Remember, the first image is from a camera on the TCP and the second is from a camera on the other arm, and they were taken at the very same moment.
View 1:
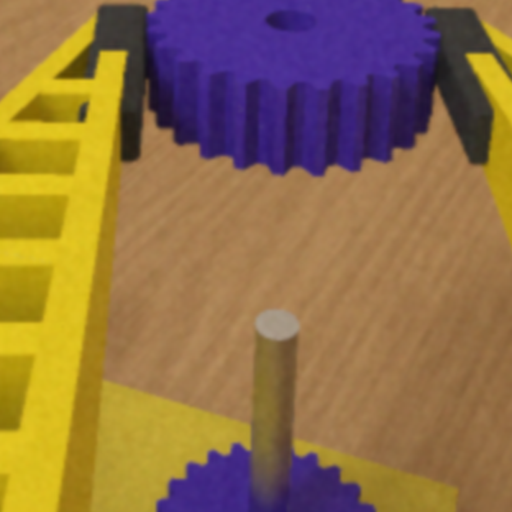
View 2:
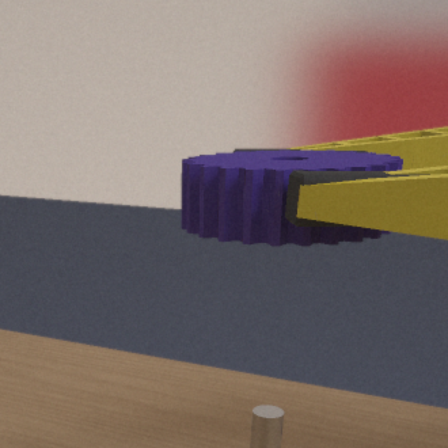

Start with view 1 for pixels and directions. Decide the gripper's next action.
It's lined up and straight, so push it straight on.
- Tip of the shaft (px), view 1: [277, 324]
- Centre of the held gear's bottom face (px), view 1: [287, 98]
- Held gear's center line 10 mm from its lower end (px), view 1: [290, 34]
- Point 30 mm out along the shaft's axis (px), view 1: [285, 158]
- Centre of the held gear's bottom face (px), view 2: [284, 225]
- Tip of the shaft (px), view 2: [268, 411]
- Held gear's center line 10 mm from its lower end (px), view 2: [288, 170]
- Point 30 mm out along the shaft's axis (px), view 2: [280, 275]
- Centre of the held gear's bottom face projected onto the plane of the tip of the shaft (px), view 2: [268, 411]
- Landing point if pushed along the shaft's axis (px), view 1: [277, 324]

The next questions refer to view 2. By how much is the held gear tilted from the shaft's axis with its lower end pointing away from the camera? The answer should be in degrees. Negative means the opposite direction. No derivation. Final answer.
0
